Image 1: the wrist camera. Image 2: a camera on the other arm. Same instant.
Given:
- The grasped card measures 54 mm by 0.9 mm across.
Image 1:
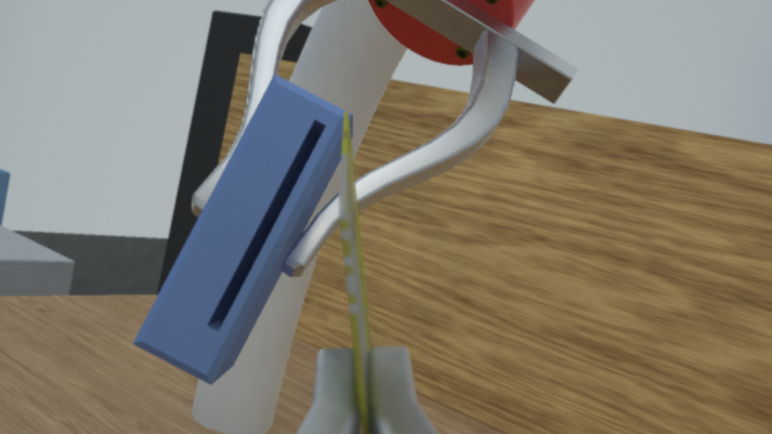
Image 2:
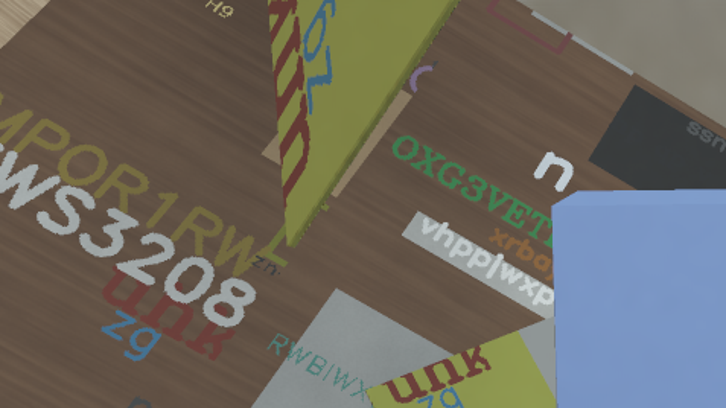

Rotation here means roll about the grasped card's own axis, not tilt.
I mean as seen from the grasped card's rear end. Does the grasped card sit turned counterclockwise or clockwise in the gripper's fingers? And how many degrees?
Counterclockwise, 3.5°
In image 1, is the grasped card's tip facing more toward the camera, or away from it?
Away
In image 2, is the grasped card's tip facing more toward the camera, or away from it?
Toward
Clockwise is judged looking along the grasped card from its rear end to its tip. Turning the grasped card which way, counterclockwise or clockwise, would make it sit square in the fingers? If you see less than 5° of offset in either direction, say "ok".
ok
